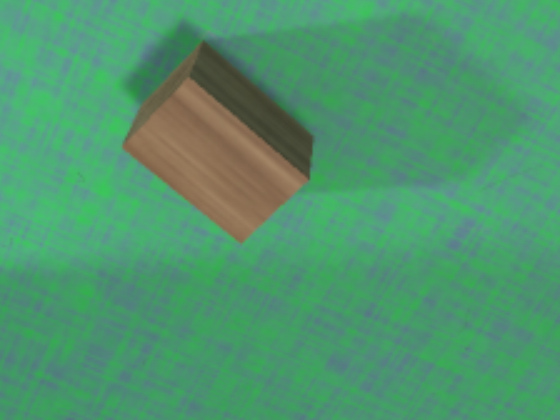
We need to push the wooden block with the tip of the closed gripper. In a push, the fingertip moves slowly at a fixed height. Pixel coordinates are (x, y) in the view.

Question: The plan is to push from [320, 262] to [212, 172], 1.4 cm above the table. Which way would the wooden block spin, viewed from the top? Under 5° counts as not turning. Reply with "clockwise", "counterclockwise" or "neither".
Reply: clockwise
